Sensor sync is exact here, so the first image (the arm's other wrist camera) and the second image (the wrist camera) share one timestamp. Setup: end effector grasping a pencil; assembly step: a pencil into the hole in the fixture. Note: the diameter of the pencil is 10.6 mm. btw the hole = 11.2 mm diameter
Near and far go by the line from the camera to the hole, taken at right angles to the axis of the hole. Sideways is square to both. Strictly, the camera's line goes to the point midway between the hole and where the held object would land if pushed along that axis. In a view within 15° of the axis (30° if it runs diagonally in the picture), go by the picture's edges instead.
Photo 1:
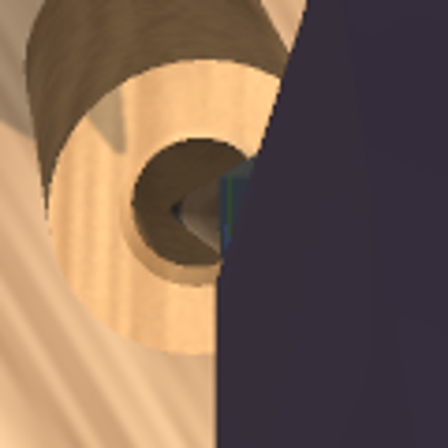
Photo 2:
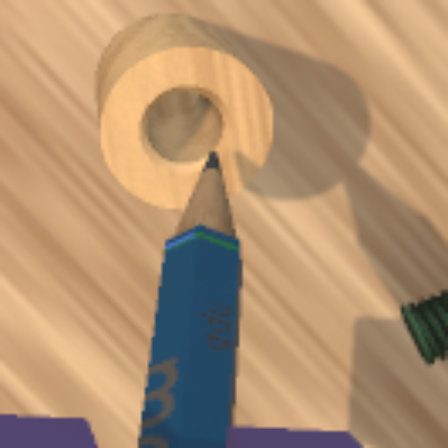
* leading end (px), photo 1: (176, 210)
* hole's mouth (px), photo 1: (200, 208)
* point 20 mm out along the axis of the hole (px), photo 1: (236, 313)
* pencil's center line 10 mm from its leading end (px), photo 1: (221, 213)
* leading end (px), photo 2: (213, 154)
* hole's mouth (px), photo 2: (185, 129)
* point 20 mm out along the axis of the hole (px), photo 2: (200, 165)
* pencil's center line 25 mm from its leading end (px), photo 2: (202, 272)
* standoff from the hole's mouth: 6.8 mm
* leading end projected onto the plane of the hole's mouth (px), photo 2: (208, 142)
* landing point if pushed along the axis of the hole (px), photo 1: (166, 178)
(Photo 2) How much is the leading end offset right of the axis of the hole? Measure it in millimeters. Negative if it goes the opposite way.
2.2
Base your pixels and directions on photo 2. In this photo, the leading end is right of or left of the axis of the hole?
right
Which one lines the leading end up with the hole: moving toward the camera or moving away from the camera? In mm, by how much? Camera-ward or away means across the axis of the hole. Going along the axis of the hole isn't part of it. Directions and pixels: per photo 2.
3.1 mm toward
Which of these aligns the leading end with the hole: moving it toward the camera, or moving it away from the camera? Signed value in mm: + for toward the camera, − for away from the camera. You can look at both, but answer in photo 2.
3.1
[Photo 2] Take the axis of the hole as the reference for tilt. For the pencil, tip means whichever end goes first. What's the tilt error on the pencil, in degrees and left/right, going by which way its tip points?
17° right
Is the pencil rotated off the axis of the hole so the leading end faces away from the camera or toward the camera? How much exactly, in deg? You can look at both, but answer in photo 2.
17 deg toward
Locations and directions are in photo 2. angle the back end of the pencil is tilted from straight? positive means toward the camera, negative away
-17°
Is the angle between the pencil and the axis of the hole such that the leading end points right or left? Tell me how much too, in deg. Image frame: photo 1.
18 deg left
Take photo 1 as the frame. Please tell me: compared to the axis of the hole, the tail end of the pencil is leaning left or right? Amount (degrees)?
18 deg right
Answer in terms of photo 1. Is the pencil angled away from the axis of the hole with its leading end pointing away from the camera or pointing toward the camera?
away
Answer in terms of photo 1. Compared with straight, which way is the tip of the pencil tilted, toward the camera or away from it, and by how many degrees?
Away from the camera, 16°
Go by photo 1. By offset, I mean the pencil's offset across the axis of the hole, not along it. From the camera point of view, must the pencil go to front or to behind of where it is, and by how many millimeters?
To behind, 3.3 mm
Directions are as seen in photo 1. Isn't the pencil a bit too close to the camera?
Yes
